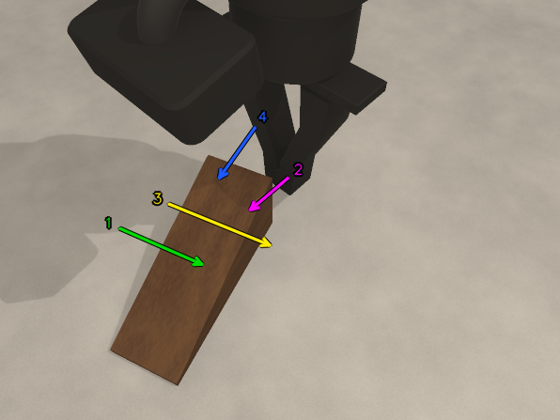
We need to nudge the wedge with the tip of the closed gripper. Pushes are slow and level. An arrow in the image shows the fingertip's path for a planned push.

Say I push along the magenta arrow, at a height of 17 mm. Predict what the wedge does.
It slides along with almost no turn.
